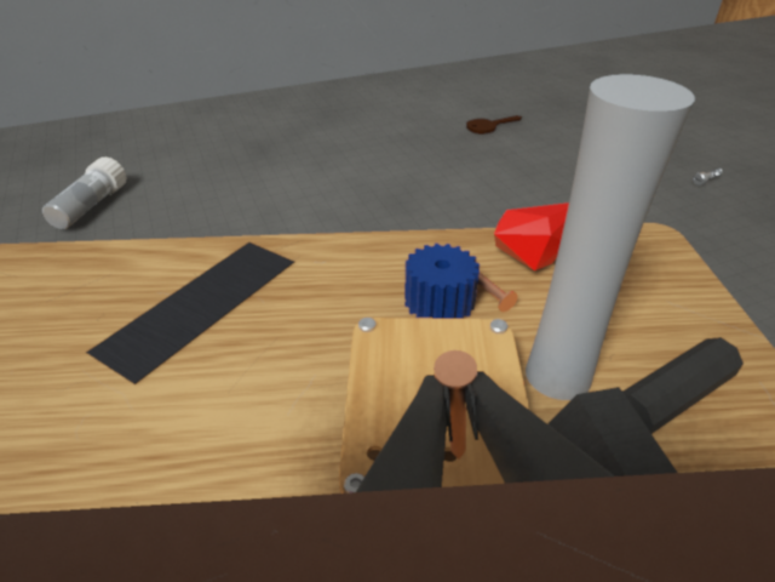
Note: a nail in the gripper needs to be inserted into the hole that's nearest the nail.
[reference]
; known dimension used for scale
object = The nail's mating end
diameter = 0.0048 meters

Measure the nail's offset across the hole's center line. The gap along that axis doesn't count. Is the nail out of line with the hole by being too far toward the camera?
Yes
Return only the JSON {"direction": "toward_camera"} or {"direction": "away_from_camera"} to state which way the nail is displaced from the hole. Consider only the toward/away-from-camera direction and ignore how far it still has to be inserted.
{"direction": "toward_camera"}
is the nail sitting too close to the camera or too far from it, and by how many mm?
too close to the camera, 1 mm
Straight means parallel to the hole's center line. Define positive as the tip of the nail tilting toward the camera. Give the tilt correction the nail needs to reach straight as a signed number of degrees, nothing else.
9
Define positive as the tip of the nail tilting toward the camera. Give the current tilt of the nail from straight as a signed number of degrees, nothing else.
-9
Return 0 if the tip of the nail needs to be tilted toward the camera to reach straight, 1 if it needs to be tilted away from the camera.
0
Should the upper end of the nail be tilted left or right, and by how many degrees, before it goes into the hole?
Right, 5 degrees
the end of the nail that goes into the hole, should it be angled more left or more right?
left
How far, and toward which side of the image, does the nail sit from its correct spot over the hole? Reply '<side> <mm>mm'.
right 3mm
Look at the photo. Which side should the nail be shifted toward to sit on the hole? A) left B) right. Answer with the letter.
A
